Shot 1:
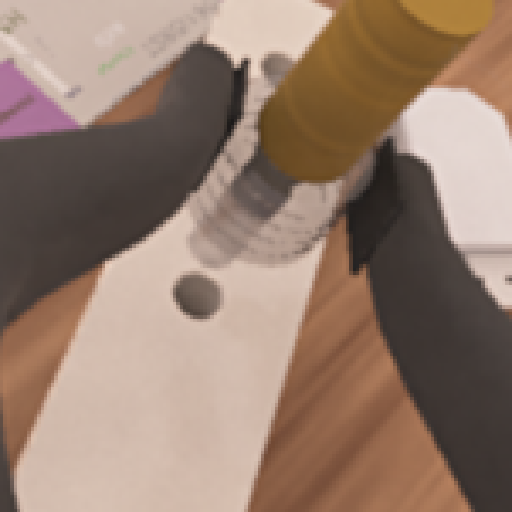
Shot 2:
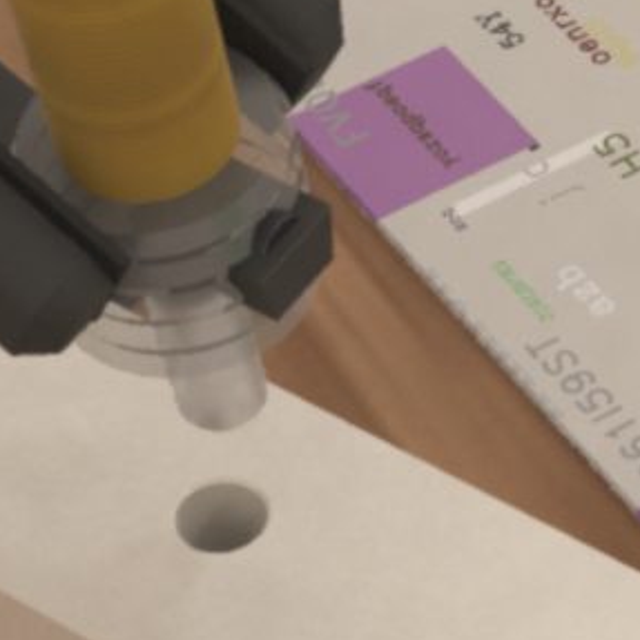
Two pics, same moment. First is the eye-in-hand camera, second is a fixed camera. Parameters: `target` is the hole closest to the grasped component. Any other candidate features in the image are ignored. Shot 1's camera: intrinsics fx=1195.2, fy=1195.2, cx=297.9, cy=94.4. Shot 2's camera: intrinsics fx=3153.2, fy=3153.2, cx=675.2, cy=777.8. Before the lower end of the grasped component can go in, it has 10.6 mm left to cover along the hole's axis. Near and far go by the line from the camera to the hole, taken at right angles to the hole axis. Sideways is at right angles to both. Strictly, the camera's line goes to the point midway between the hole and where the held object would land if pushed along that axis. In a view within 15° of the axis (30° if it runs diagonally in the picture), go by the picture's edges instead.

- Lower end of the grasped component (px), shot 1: (211, 246)
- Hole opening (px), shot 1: (199, 295)
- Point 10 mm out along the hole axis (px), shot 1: (223, 257)
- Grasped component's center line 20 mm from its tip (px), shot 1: (283, 163)
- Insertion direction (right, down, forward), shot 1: [-0.36, 0.57, 0.74]
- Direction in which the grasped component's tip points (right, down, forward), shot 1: [-0.43, 0.53, 0.73]
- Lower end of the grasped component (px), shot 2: (222, 396)
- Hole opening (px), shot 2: (220, 514)
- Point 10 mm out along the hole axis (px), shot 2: (201, 417)
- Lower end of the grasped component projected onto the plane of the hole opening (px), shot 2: (241, 499)
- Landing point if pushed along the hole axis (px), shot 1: (185, 286)
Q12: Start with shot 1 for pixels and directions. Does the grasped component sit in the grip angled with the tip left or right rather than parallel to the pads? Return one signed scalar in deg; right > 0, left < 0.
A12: 0
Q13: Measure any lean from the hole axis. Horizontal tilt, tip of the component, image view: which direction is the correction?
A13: Right
